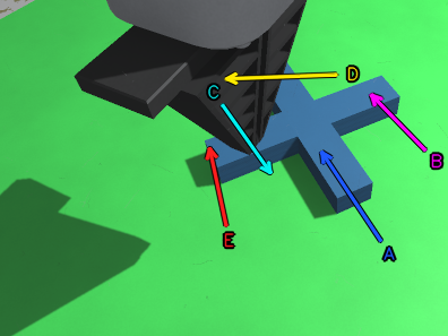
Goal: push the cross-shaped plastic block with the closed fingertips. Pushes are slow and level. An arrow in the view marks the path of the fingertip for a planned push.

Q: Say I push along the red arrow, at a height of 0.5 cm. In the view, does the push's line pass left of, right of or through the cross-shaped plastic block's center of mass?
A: Left of it

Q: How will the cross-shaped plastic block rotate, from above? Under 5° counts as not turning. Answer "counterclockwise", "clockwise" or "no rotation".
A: clockwise
